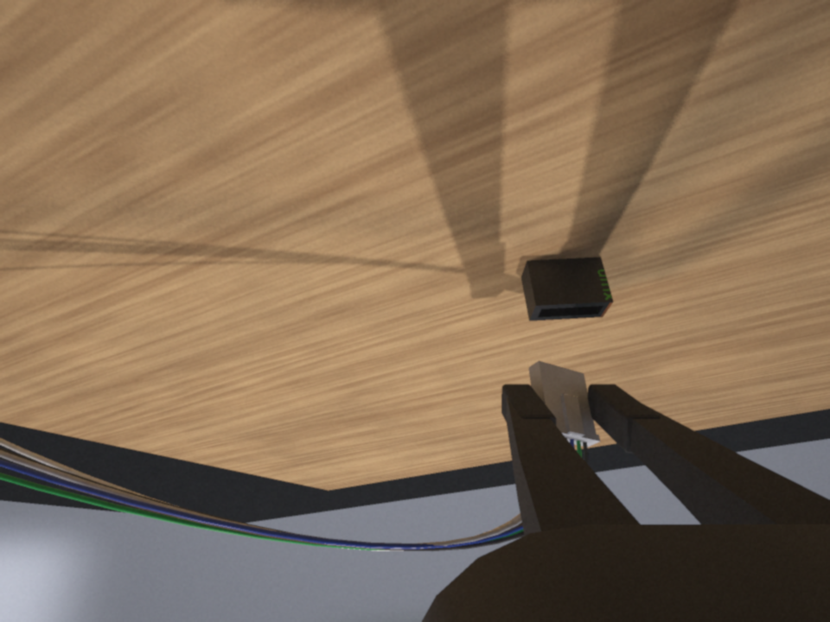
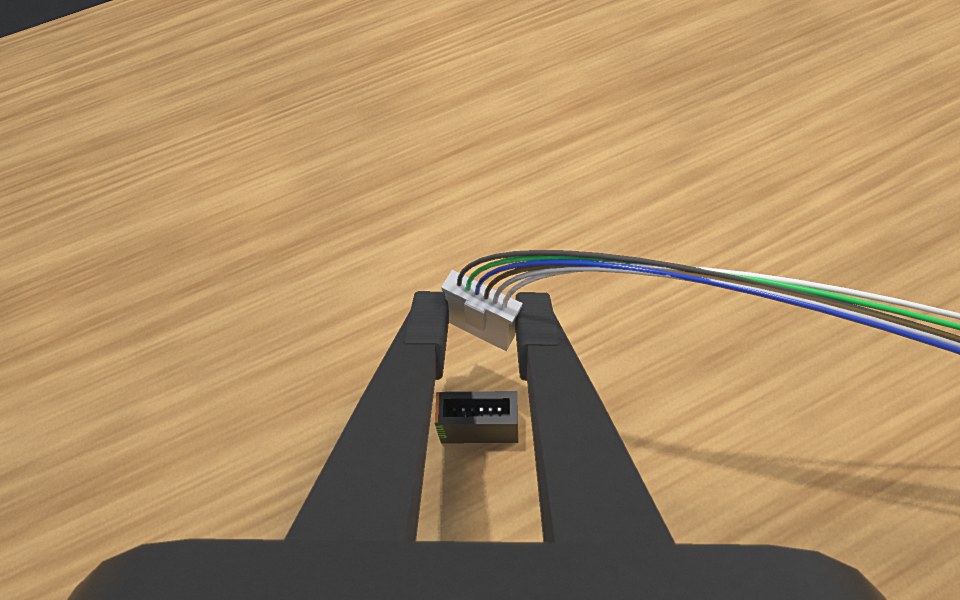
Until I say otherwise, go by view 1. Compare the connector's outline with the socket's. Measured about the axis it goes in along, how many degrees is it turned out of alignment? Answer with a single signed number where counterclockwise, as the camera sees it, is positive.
-27 degrees

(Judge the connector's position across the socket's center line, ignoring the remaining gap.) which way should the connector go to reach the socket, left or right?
right

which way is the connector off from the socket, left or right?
left

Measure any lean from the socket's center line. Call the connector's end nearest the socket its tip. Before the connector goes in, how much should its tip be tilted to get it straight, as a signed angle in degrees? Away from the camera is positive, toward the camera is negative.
-7°

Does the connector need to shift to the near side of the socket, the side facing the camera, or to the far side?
near

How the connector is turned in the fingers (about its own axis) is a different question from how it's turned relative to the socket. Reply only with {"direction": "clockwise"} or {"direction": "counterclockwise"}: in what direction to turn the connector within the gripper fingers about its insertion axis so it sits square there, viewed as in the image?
{"direction": "counterclockwise"}

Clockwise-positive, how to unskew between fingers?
-27°
